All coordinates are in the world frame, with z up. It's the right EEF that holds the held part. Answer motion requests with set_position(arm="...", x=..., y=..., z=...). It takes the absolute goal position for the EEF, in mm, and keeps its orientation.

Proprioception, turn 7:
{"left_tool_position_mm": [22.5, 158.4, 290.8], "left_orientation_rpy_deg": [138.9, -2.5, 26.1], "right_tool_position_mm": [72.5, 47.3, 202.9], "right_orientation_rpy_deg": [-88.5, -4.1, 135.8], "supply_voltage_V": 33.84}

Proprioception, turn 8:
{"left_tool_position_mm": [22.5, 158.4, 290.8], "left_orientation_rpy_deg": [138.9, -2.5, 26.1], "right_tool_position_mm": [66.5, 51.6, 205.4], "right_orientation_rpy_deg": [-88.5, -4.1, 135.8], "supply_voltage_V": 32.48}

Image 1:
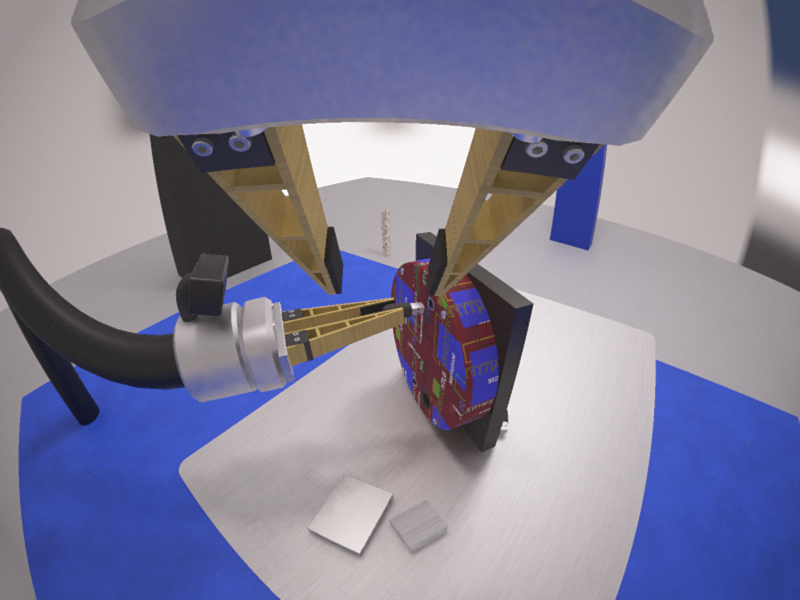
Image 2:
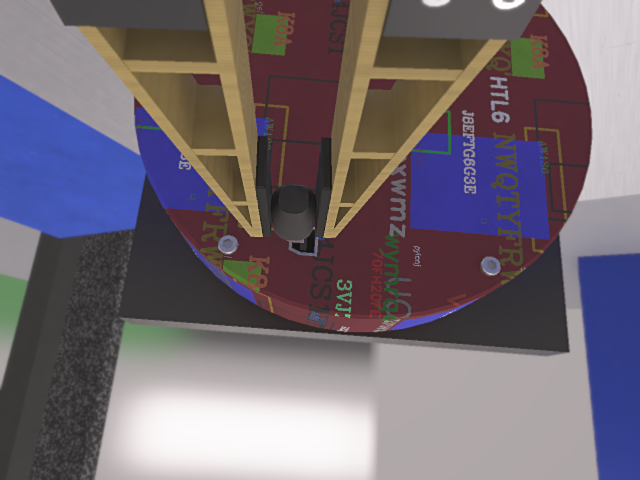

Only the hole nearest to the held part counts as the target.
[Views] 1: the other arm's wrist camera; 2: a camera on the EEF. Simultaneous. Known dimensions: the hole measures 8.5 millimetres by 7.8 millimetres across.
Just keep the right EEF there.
set_position(arm="right", x=66.5, y=51.6, z=205.4)
